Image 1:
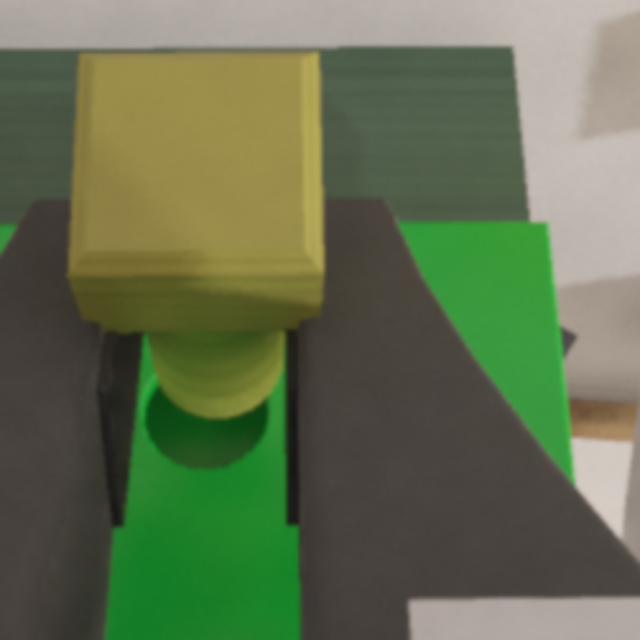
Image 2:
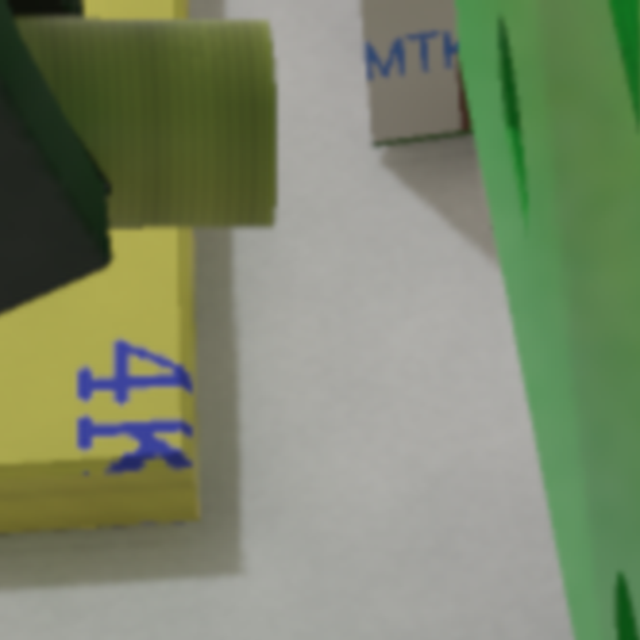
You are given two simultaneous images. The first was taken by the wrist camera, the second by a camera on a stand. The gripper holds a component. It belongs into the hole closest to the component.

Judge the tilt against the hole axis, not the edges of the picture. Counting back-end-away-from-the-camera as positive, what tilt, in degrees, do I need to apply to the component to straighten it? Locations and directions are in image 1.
7 degrees
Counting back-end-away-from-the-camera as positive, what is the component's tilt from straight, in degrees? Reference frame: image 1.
-7 degrees
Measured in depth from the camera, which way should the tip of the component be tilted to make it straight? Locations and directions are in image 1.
Toward the camera
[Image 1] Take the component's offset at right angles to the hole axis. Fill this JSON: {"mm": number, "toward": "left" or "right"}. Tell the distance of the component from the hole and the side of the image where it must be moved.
{"mm": 1.4, "toward": "left"}
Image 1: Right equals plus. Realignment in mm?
-1.4 mm
